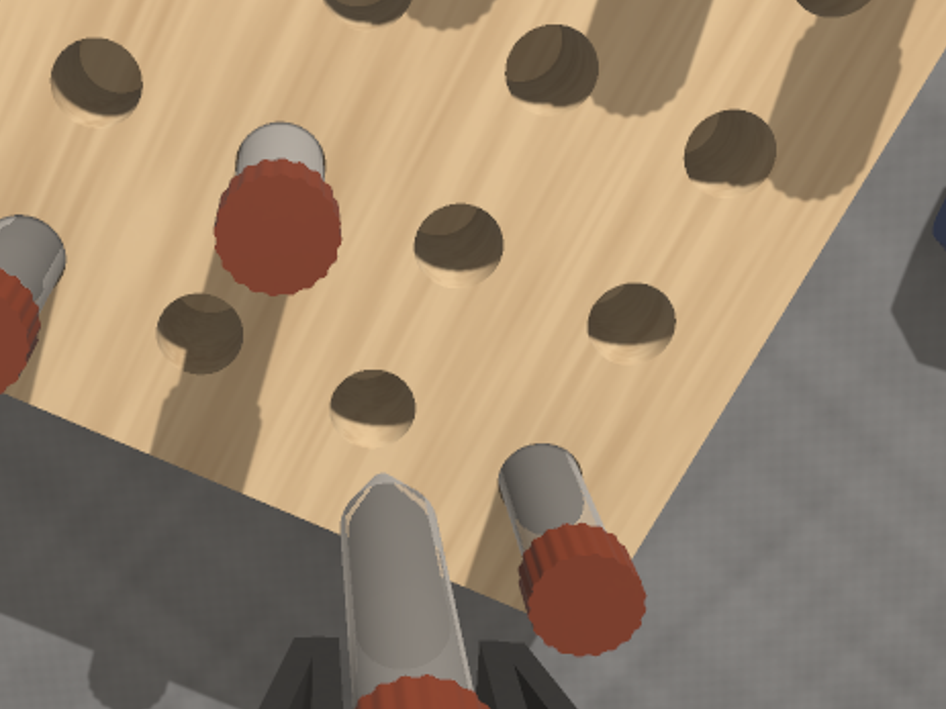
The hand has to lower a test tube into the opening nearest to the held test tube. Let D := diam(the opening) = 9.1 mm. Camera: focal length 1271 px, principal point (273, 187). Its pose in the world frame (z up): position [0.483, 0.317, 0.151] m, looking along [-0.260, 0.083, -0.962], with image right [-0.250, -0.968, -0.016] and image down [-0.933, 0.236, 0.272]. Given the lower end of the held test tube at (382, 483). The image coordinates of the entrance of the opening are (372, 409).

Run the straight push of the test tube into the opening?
Yes. It's lined up and straight, so slide it straight in.
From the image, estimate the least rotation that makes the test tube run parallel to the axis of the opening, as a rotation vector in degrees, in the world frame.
[0, 0, 0]
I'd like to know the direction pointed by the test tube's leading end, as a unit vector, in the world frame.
[0.00, 0.00, -1.00]
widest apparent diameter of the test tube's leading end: 23 px
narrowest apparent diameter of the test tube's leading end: 20 px
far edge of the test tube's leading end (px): (383, 493)
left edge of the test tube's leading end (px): (371, 484)
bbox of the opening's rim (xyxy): [329, 369, 415, 448]
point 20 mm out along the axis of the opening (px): (385, 506)
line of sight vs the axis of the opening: 25.9°
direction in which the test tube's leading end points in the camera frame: [0.01, -0.27, 0.96]
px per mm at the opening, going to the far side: 8.6
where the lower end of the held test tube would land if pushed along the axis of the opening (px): (372, 408)
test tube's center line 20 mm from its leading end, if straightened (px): (399, 609)
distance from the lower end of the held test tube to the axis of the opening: 0.1 mm
